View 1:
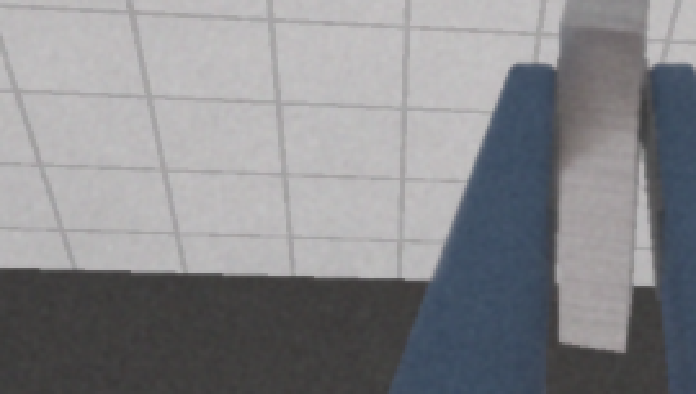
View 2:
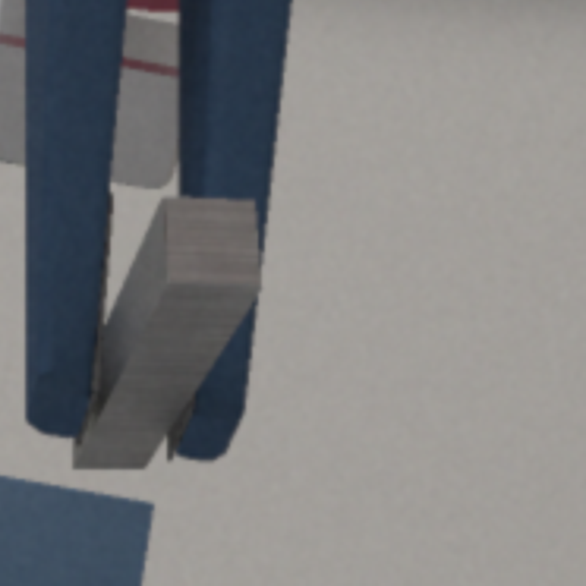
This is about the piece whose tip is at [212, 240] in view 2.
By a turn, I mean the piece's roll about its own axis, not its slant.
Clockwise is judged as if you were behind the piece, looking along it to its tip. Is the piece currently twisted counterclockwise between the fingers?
no

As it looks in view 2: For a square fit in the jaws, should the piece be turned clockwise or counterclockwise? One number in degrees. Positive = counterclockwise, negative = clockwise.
-8

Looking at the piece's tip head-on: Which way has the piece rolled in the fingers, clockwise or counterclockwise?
counterclockwise

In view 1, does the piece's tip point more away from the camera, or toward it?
away

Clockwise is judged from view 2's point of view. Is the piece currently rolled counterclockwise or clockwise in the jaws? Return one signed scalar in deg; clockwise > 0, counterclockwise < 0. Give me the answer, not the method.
-8
